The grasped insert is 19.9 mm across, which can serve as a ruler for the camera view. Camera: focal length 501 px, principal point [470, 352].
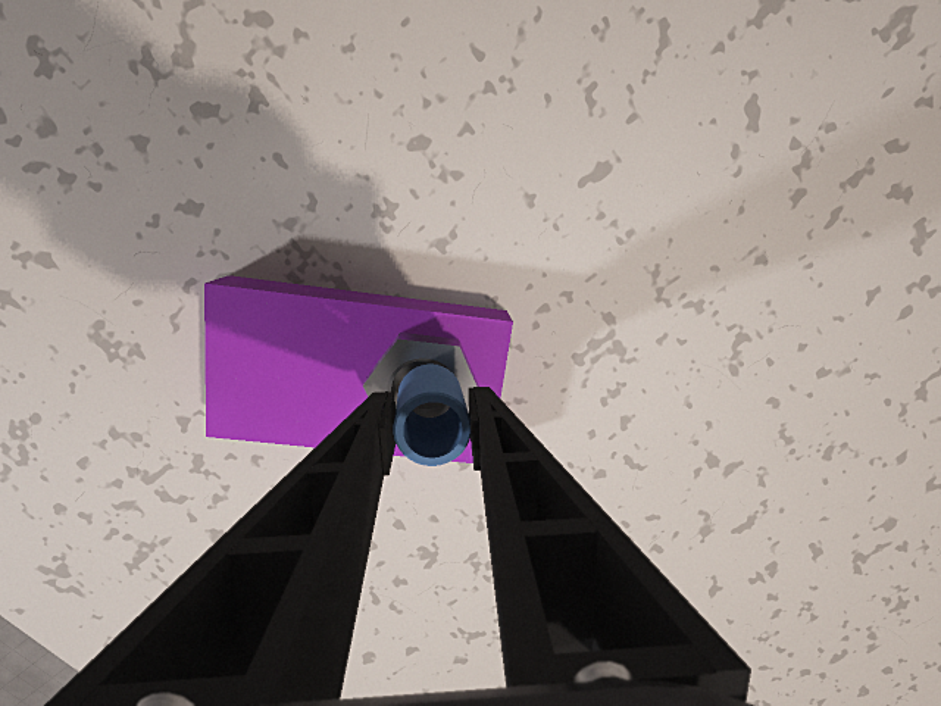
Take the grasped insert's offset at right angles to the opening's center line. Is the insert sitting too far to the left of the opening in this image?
No
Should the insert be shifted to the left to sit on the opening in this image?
Yes
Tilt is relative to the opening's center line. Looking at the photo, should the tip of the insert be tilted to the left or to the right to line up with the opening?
To the right.
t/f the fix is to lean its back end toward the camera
false
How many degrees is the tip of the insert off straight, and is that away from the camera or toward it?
5°, away from the camera
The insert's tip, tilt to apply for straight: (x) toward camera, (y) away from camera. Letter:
x
